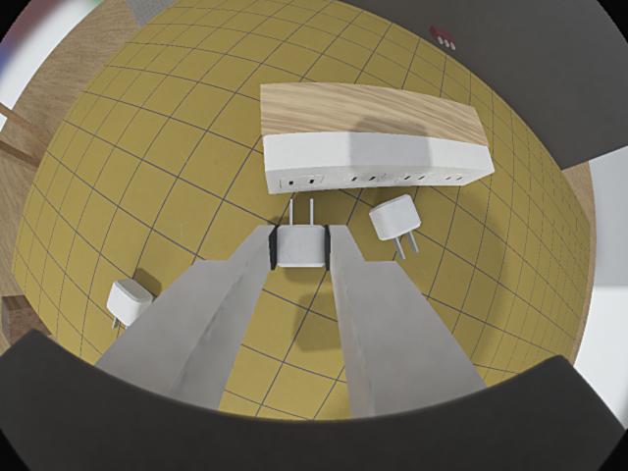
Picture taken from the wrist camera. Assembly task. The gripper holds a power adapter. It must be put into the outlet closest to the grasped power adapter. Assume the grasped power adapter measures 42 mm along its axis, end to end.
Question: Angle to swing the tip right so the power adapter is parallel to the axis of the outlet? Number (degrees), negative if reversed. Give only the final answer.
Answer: -6.9

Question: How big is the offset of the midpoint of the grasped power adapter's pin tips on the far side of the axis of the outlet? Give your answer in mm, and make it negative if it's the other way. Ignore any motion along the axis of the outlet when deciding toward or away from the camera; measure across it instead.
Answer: 9.2
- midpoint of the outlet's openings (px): (301, 182)
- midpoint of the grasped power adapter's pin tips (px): (301, 200)
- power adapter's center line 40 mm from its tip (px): (301, 263)
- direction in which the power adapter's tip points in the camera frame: [0.00, -0.99, 0.11]
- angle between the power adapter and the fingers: 66.7°
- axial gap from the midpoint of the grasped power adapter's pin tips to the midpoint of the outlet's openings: 8.9 mm
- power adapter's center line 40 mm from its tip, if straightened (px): (309, 262)
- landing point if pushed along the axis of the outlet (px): (300, 186)
